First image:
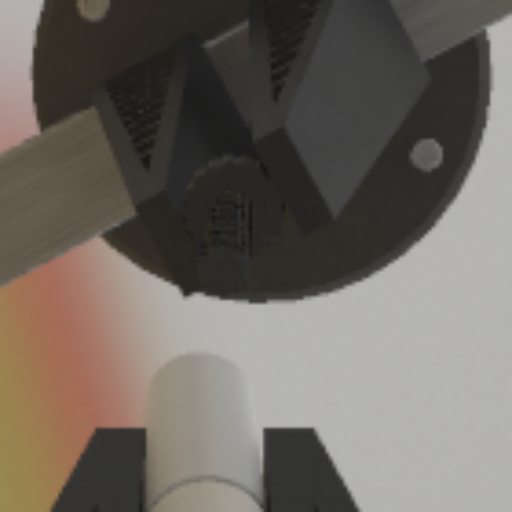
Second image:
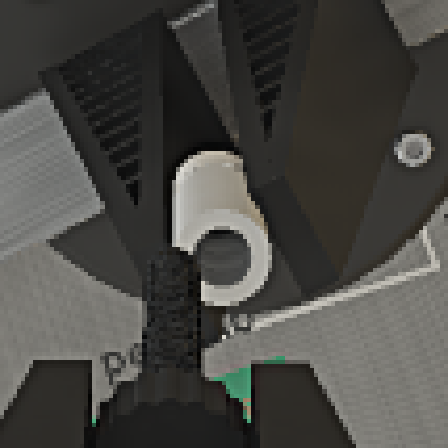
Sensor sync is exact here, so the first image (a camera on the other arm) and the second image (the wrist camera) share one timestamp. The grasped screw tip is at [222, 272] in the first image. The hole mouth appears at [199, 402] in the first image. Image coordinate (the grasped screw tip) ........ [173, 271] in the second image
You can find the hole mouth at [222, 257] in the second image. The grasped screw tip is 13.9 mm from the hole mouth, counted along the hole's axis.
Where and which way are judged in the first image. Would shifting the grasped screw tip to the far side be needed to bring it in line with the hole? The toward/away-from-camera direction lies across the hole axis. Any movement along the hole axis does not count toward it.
Yes

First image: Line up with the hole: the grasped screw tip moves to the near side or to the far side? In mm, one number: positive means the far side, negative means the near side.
4.0

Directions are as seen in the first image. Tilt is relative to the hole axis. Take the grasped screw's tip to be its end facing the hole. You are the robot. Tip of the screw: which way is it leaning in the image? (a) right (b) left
b

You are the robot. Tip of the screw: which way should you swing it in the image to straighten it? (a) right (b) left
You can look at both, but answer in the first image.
a

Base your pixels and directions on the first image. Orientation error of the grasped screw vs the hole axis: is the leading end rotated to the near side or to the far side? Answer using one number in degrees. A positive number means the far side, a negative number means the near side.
-9

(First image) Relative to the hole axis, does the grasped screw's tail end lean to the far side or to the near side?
Far side

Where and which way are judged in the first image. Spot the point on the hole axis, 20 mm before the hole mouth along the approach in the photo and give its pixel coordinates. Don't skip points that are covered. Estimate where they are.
[193, 291]

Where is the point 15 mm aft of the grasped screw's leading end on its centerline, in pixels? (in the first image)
[230, 231]

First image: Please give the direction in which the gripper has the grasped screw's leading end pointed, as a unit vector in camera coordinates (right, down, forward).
[-0.06, 0.08, -0.99]

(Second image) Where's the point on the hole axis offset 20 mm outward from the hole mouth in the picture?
[230, 333]

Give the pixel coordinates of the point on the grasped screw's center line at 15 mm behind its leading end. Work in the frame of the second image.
[172, 372]

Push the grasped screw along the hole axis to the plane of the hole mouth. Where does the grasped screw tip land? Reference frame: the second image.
[172, 224]

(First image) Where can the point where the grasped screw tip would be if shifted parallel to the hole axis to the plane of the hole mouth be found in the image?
[229, 347]
